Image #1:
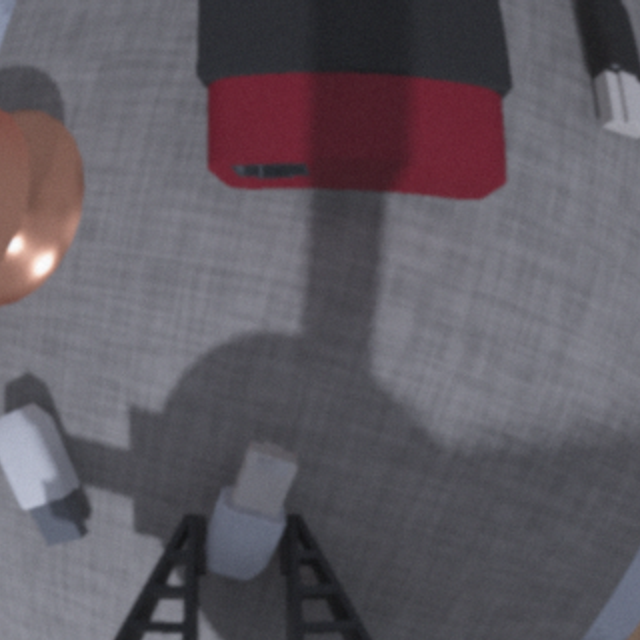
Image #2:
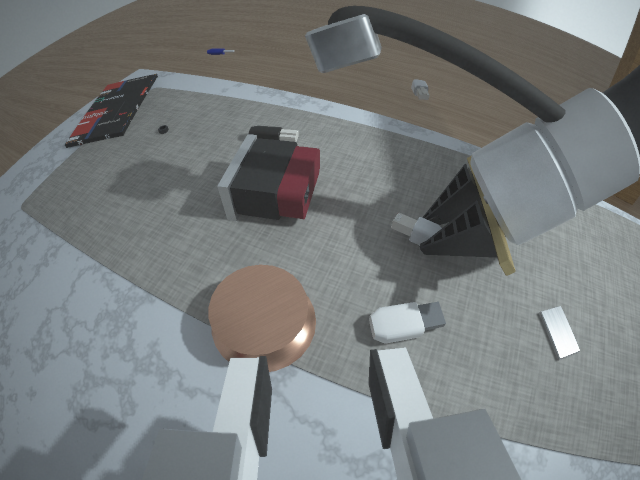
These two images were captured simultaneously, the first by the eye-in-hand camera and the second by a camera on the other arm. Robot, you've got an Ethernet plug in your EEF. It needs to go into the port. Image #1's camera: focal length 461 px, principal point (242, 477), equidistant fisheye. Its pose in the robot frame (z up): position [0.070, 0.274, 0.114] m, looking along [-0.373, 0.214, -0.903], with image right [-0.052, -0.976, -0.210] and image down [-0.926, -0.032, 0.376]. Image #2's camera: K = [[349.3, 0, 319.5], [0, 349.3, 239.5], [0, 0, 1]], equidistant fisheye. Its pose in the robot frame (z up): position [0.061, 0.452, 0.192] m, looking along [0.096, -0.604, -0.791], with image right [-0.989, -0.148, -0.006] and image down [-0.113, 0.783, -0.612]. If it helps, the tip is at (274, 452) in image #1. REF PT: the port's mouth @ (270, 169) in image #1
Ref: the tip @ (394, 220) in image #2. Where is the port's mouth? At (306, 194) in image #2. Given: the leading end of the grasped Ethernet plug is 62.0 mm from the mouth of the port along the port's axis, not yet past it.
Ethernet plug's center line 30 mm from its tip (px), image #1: (235, 550)
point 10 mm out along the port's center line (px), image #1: (271, 218)
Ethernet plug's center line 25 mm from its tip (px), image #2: (427, 234)
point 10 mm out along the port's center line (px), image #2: (321, 196)
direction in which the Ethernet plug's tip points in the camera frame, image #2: [-0.86, -0.40, 0.31]
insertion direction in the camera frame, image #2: [-0.98, -0.15, 0.13]
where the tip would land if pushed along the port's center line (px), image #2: (307, 206)
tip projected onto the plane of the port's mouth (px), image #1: (278, 184)
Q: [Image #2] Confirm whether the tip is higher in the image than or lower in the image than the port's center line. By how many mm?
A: lower, 9 mm
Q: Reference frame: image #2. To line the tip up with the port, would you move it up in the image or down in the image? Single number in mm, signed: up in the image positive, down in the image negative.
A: 9
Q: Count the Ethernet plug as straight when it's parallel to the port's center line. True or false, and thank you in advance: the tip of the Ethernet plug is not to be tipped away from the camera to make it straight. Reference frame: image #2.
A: True
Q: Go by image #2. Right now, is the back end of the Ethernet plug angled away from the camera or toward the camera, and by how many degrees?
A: Toward the camera, 13 degrees
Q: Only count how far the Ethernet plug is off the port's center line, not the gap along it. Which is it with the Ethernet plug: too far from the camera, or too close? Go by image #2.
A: Too far from the camera, 9 mm.
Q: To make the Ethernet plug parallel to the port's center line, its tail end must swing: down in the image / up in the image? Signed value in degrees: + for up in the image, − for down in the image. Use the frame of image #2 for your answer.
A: 14
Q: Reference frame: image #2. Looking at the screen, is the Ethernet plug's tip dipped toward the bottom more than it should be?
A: No
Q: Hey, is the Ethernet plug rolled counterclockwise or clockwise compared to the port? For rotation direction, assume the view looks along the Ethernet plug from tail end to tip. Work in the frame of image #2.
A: clockwise
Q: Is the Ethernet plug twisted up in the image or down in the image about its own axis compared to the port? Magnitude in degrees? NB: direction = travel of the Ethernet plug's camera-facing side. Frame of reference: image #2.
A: up, 12°
